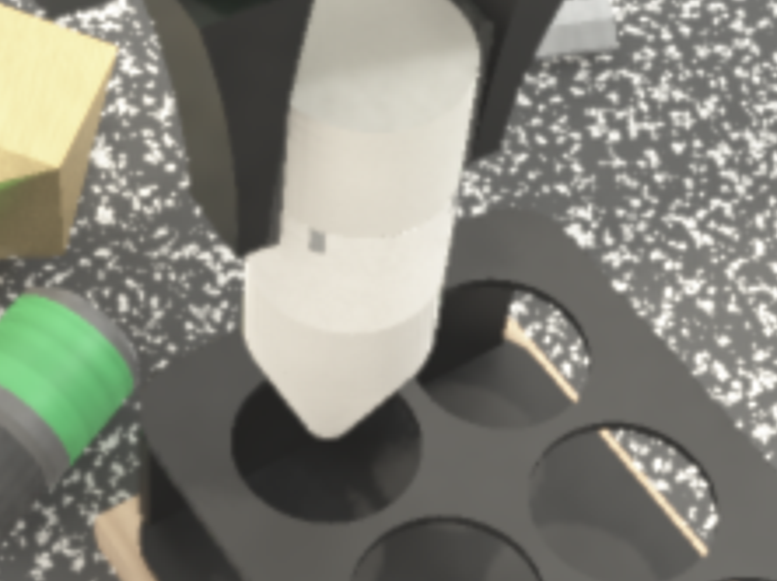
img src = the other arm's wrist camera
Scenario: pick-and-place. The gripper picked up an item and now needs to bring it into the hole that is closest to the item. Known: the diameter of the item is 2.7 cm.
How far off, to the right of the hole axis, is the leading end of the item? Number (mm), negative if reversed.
0

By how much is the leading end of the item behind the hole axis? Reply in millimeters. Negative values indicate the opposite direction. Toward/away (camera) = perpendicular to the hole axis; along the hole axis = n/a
1

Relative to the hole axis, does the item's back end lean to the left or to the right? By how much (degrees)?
right, 0.1 degrees
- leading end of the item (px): [327, 418]
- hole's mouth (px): [326, 441]
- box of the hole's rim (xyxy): [230, 363, 422, 523]
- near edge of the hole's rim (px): [317, 523]
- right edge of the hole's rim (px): [422, 451]
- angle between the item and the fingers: 0.2 degrees
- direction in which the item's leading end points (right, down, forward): [-0.12, 0.61, 0.78]
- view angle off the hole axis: 33.6 degrees
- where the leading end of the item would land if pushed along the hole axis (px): [325, 436]
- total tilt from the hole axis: 0.2 degrees
